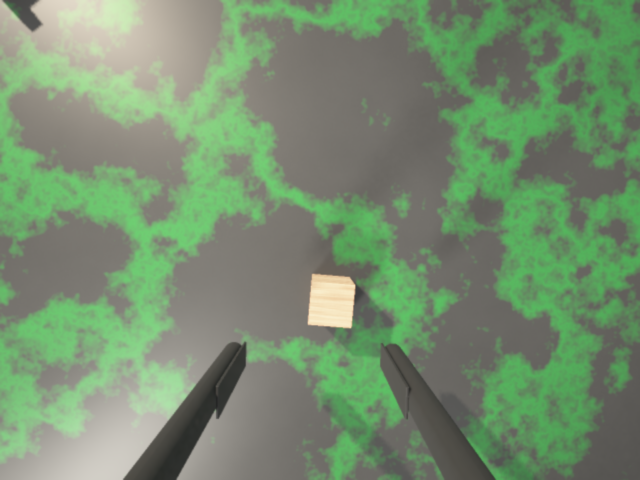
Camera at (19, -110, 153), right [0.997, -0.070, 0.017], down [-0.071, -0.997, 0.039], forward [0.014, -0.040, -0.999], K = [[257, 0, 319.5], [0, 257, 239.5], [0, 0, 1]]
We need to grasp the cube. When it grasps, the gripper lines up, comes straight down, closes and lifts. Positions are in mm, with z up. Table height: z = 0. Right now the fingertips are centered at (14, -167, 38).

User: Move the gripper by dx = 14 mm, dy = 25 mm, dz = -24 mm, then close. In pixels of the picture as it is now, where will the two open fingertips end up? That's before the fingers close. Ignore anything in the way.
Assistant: (281, 285) and (392, 286)

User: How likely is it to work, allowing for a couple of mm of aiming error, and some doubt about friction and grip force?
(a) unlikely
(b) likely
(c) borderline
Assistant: b

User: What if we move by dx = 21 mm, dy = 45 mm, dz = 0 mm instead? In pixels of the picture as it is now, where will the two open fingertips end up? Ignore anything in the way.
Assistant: (285, 252) and (420, 254)

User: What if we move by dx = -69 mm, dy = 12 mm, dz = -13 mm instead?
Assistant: (112, 327) and (235, 328)

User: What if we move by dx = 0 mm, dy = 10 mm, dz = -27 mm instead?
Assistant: (258, 313) and (367, 314)

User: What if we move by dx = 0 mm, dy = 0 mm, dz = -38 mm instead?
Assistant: (263, 323) and (364, 324)

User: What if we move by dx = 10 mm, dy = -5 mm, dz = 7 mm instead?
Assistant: (266, 371) and (407, 372)
